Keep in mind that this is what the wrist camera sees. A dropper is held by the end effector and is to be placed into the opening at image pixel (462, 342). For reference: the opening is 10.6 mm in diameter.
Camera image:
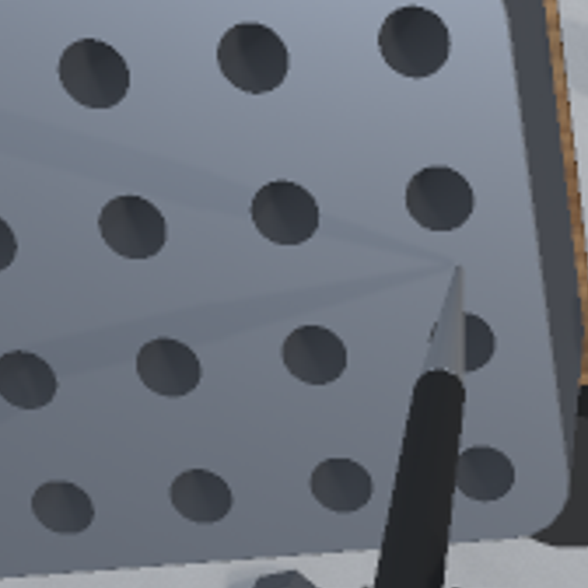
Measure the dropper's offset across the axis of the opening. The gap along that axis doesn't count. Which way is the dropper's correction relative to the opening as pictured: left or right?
Right
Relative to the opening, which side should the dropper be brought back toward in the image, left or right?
Right
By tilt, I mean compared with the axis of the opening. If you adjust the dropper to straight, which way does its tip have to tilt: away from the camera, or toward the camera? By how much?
Toward the camera, 3 degrees
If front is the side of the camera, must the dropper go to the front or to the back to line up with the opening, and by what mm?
To the back, 13 mm.
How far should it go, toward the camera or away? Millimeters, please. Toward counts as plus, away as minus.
-13 mm
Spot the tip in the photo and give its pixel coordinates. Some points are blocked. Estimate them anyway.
[459, 268]
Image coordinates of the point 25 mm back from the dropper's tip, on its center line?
[449, 326]
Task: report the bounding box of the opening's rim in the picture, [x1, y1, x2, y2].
[429, 312, 495, 372]
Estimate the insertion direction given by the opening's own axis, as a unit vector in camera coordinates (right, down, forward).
[0.02, -0.40, 0.92]
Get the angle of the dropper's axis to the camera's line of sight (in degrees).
19°
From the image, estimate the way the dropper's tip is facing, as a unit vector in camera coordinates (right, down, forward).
[-0.05, -0.36, 0.93]
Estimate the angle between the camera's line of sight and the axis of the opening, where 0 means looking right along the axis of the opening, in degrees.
25°
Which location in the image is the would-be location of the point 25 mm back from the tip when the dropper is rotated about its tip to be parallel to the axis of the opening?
[437, 332]
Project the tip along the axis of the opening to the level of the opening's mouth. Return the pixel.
[460, 264]
